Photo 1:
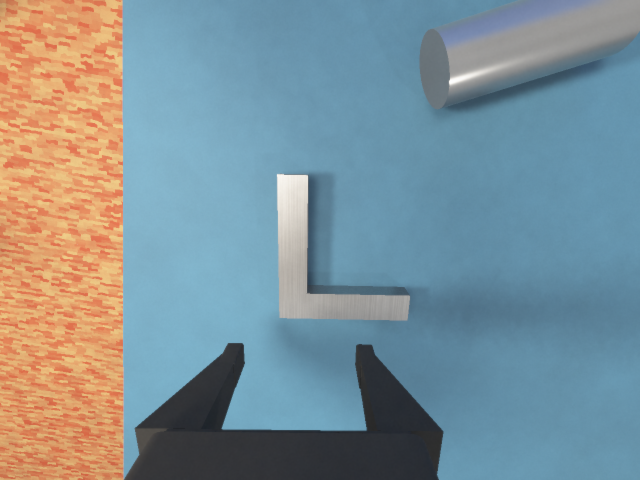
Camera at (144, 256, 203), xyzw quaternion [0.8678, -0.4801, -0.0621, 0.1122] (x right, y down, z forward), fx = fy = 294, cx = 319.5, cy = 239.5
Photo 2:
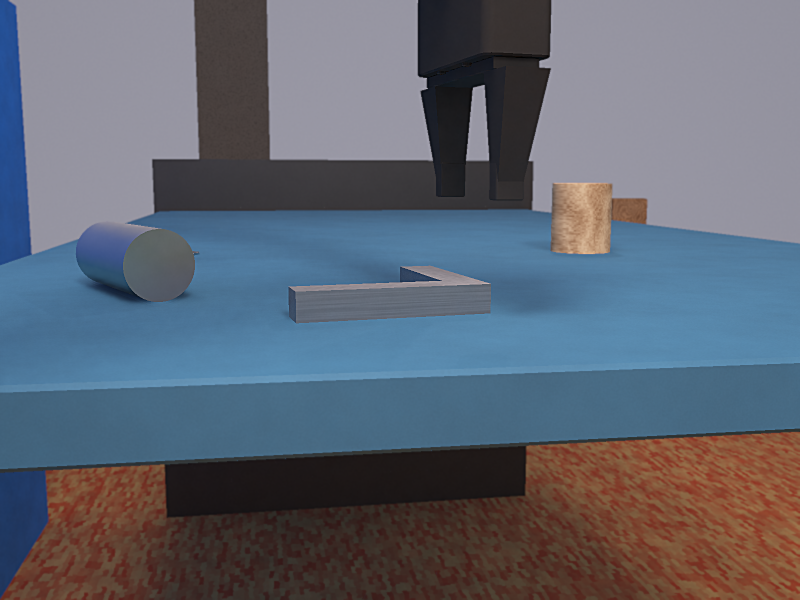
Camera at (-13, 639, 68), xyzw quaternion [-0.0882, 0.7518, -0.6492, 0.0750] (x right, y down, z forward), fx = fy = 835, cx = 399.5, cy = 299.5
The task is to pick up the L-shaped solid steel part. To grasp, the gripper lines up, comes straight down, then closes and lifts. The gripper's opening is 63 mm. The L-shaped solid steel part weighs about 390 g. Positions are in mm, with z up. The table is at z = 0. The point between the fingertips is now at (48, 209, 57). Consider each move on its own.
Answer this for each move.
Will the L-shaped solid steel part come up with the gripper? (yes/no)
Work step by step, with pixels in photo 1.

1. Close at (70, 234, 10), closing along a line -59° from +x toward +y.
Open fingertips: (245, 271) and (335, 272)
Their height above the table: 10 mm
Way in: clear.
The fingers overlap it by 6 mm from their tips.
Width at the pads: 19 mm
Once gripped, the pads press on it head-on.
Weight: about 390 g
Center of mass: (320, 271), 19 mm horizontally from the middle of where it's gripped
The pads can hold that.
Answer: yes

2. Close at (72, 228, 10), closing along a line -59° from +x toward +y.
Open fingertips: (253, 273) and (343, 274)
Their height above the table: 10 mm
Way in: clear.
The fingers overlap it by 5 mm from their tips.
Width at the pads: 19 mm
Once gripped, the pads press on it head-on.
Weight: about 390 g
Center of mass: (320, 271), 19 mm horizontally from the middle of where it's gripped
The pads can hold that.
Answer: yes

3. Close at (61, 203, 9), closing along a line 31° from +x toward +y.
Open fingertips: (319, 341) and (321, 261)
Their height above the table: 9 mm
Way in: clear.
The fingers overlap it by 6 mm from their tips.
Width at the pads: 18 mm
Once gripped, the pads press on it head-on.
Weight: about 390 g
Center of mass: (320, 271), 23 mm horizontally from the middle of where it's gripped
The pads can hold that.
Answer: yes
